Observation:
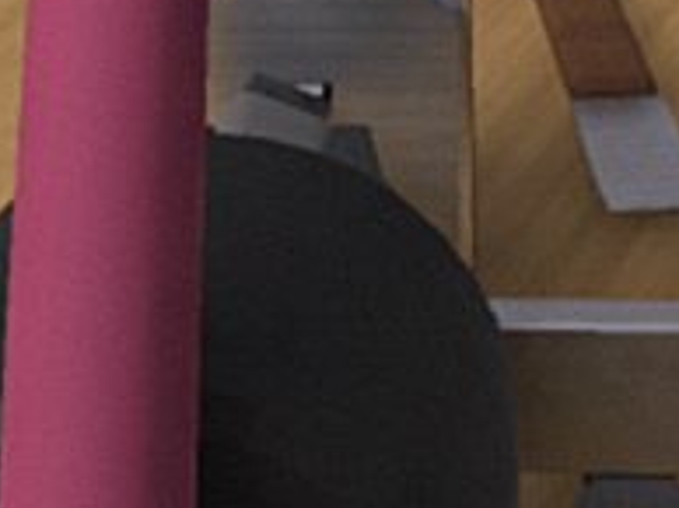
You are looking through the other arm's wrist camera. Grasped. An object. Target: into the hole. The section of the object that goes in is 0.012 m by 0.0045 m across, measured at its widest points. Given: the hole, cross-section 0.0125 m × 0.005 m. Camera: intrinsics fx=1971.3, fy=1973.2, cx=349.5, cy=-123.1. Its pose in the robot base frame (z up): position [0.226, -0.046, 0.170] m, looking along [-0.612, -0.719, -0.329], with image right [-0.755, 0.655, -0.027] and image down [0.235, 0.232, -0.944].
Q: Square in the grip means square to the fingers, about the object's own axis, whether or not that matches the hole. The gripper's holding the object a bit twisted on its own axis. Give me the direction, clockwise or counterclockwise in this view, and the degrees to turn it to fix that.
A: Counterclockwise, 22°
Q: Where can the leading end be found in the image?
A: (287, 99)
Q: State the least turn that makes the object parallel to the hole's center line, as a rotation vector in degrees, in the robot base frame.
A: [-4, 4, 0]
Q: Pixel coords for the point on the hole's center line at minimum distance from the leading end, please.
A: (288, 99)
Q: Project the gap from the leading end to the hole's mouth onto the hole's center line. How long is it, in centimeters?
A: 0.05 cm
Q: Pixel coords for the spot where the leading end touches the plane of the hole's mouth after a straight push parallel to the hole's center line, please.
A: (288, 97)
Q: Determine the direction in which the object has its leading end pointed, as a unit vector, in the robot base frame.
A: [-0.70, -0.71, -0.09]
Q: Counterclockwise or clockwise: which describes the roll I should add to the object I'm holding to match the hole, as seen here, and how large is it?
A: Counterclockwise, 22°.
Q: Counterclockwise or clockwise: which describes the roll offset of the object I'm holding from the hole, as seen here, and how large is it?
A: Clockwise, 22°.
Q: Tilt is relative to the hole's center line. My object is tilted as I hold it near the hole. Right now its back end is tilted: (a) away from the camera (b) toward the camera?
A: b
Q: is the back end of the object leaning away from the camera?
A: no
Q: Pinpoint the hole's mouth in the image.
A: (288, 97)
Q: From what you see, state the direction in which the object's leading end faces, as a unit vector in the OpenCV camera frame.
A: [0.06, -0.24, 0.97]
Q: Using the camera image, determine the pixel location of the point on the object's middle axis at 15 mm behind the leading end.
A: (277, 138)
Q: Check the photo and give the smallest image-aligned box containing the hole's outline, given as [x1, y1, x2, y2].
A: [243, 81, 332, 113]
